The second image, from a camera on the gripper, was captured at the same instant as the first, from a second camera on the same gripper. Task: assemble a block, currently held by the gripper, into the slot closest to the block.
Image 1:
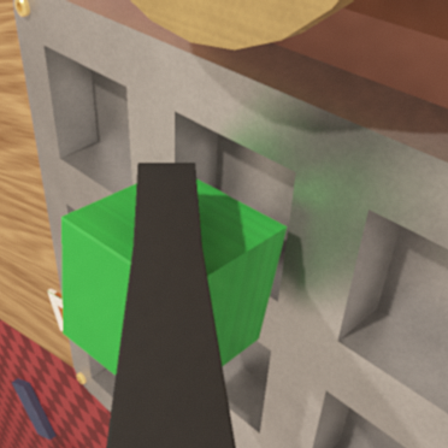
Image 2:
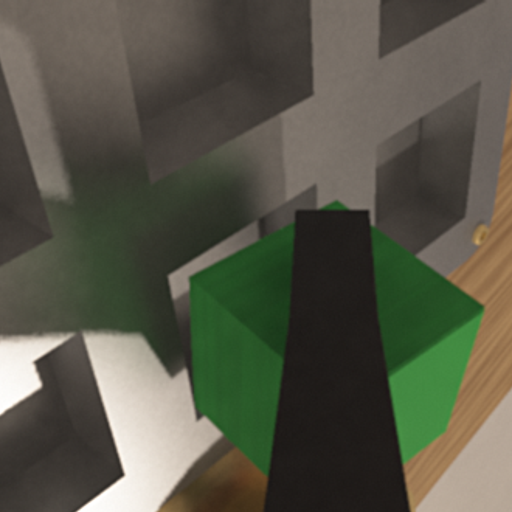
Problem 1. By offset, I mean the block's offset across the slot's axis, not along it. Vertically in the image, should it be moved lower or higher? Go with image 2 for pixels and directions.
Lower
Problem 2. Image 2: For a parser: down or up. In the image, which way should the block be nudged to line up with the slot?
down
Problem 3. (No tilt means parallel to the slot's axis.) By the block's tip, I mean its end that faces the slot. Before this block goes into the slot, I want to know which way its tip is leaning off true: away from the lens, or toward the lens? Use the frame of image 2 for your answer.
Toward the lens
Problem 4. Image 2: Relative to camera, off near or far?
Near
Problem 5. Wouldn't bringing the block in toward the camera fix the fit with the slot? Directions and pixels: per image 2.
No
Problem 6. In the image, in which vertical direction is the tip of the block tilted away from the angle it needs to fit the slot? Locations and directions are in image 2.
Up
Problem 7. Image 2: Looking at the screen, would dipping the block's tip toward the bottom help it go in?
Yes
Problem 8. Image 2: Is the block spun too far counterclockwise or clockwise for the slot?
Clockwise
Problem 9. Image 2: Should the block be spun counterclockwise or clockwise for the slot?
Counterclockwise
